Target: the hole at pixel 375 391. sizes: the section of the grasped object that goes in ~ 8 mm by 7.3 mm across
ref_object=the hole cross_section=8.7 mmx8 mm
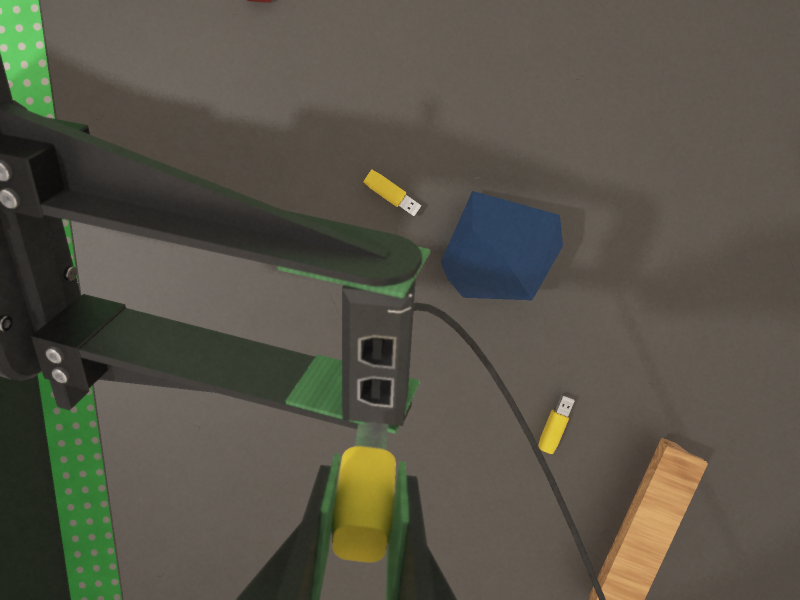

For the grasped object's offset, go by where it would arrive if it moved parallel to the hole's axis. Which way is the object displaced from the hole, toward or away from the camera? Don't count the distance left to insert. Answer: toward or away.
away

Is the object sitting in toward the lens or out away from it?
out

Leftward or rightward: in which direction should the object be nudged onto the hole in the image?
Leftward

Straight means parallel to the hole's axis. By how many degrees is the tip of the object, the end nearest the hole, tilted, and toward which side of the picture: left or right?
2° to the left

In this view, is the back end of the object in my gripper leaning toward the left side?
No

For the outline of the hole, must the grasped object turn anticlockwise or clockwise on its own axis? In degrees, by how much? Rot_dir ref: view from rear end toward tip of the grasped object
anticlockwise, 4 deg

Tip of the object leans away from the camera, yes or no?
Yes

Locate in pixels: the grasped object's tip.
(371, 435)

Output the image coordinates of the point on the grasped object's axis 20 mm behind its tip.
(365, 486)

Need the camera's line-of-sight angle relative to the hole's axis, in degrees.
42 deg

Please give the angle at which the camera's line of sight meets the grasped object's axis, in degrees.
35 deg

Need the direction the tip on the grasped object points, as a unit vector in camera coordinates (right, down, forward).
[0.03, -0.41, 0.91]

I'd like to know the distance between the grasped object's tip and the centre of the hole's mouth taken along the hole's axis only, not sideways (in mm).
11 mm

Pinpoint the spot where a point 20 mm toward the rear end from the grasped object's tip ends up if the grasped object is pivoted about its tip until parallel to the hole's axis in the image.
(360, 498)

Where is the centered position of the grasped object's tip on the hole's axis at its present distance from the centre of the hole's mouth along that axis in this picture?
(369, 420)

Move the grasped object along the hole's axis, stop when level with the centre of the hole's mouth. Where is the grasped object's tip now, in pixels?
(377, 405)

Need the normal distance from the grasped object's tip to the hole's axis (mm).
5 mm
